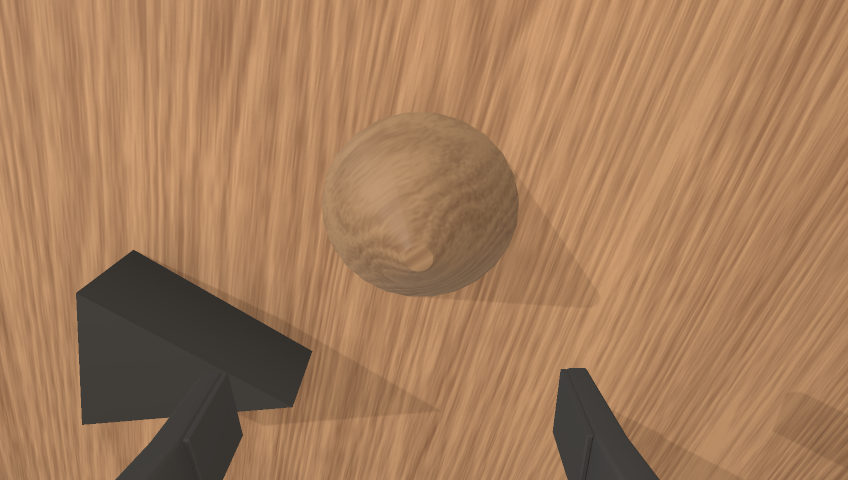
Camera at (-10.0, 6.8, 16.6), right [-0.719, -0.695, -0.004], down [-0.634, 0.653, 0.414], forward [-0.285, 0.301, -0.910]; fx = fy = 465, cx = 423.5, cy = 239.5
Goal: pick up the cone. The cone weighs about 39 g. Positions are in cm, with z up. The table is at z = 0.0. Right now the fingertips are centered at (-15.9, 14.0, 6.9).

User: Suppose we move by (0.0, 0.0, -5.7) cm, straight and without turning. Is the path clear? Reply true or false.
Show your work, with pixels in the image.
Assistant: Path of the gripper's tip: (395, 402) to (404, 293)
Height above the table: 6.9 cm to 1.2 cm
Nothing is in the way.
Answer: true
